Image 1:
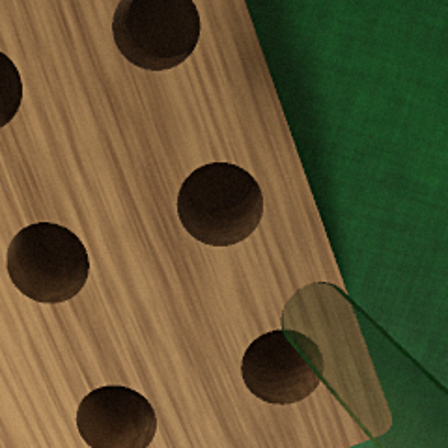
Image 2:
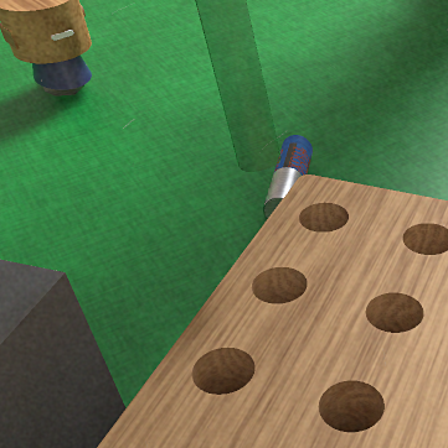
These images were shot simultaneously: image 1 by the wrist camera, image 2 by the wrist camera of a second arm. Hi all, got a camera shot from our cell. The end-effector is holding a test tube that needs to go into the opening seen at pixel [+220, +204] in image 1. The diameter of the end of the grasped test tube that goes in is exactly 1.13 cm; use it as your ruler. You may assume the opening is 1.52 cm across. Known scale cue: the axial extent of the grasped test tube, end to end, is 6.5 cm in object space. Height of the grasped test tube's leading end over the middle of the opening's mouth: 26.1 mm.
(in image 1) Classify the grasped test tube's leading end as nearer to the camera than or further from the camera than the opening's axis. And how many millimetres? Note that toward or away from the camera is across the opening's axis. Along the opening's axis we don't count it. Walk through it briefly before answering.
Image 1: tip at [313, 313], opening at [220, 204]
Image 2: tip at [260, 165], opening at [279, 284]
Let g be the gap along the axis, d the offset away from image 1's camera, and s the offset to the right in image 1
s ≈ 11.6 mm
In image 1 it looks 17.1 mm out along the axis: 0.23 g + 0.96 d - 0.15 s = 17.1
In image 2 it looks 31.3 mm out along the axis: 0.76 g + 0.51 d + 0.4 s = 31.3
Solving: g = 26.1 mm, d = 13.4 mm
Answer: further, 13.4 mm
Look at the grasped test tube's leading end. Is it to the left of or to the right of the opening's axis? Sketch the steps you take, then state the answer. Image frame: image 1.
Tip at [313, 313], opening at [220, 204]
Gap along the axis ≈ 26.1 mm
Pushed straight in, it lands at [298, 264]
Its miss has a component of 65.9 px to the right
Scale that way ≈ 5.67 px/mm
Offset = 65.9 / 5.67 = 11.6 mm
Answer: right
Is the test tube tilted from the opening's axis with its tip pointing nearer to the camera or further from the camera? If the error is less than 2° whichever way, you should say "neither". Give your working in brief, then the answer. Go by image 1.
Tip at [313, 313]
30 mm back along its center line: [401, 407]
If it were straight, that would be at [339, 394]
The difference has a component of 30.2 px further from the camera
At about 7.09 px/mm, that's 30.2 / 7.09 = 4.3 mm
Its tail end leans asin(4.3 / 30) = 8° that way, so its tip points nearer to the camera
Answer: nearer
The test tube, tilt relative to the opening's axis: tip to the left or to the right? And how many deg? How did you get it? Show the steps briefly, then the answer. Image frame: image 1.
Tip at [313, 313]
30 mm back along its center line: [401, 407]
If it were straight, that would be at [339, 394]
The difference has a component of 60.0 px to the right
At about 8.04 px/mm, that's 60.0 / 8.04 = 7.5 mm
Its tail end leans asin(7.5 / 30) = 14° that way, so its tip points to the left
Answer: left, 14°
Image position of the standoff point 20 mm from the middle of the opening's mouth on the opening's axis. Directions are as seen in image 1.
[221, 234]
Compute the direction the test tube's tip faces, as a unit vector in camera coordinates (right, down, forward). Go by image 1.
[-0.39, -0.17, 0.91]
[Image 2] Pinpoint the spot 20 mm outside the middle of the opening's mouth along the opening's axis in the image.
[271, 224]
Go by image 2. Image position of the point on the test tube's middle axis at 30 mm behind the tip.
[230, 39]
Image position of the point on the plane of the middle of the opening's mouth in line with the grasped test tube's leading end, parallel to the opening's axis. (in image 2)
[271, 245]
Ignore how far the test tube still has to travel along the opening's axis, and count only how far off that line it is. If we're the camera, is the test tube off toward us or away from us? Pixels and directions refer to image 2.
away from us
